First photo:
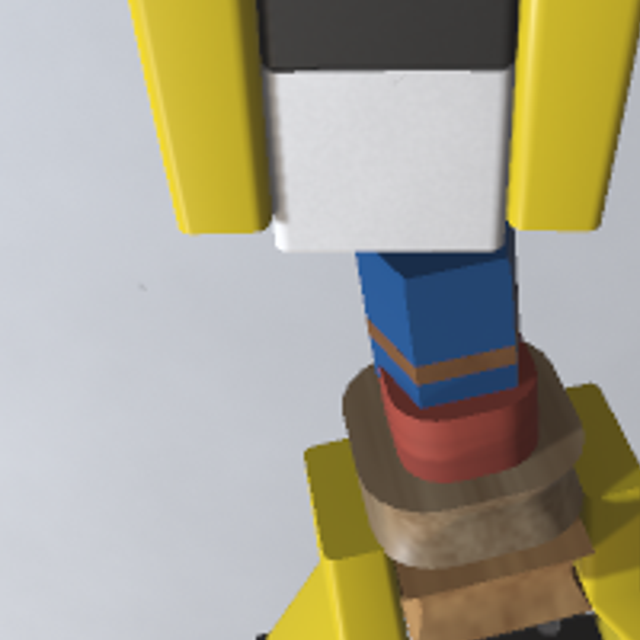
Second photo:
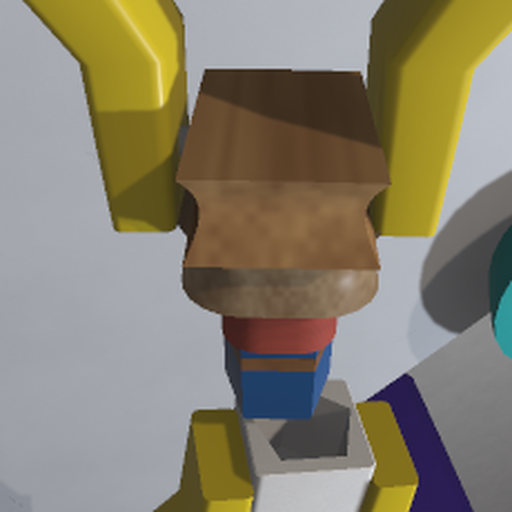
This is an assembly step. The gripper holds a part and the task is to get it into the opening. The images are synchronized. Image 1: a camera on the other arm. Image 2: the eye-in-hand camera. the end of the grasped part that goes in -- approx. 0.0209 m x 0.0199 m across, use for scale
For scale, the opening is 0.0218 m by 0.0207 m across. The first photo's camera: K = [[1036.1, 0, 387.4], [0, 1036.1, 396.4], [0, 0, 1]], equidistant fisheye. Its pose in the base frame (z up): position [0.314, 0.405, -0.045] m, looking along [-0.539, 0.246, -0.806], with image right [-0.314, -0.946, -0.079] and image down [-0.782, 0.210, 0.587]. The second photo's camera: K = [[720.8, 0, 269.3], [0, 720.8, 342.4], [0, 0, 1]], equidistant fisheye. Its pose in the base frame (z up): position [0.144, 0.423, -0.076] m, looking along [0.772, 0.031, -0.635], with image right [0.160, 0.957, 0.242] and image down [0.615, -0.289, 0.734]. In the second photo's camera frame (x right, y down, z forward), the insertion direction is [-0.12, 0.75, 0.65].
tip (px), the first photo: [439, 231]
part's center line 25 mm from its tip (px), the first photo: [455, 381]
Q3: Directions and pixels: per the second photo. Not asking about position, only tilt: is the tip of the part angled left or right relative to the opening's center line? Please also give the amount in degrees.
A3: 6 deg right
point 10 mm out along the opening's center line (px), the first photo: [389, 261]
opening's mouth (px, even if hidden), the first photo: [389, 191]
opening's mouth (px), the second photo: [304, 423]
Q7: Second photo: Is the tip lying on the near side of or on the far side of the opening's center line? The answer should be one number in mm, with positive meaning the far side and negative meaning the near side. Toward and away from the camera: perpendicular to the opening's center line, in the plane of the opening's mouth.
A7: 0.9
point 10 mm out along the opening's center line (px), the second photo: [312, 389]
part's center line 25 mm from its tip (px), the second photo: [279, 286]
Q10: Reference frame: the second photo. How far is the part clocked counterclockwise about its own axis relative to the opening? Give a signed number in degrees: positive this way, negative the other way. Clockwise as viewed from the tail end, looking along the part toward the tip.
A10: -11
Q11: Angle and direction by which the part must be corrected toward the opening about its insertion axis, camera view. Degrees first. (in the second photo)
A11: 11° counterclockwise
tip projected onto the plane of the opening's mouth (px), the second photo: [272, 413]
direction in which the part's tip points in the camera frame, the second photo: [-0.01, 0.75, 0.67]
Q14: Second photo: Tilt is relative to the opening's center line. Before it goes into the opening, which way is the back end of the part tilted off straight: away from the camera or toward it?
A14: The back end is tilted 2° toward the camera.
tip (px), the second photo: [277, 387]
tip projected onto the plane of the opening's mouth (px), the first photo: [440, 177]
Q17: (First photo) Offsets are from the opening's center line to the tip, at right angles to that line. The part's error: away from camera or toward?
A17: Away from the camera.
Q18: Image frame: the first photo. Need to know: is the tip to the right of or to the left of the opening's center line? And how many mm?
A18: 6.0 mm right
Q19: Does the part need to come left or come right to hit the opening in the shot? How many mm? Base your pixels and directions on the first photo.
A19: Left, 6.0 mm
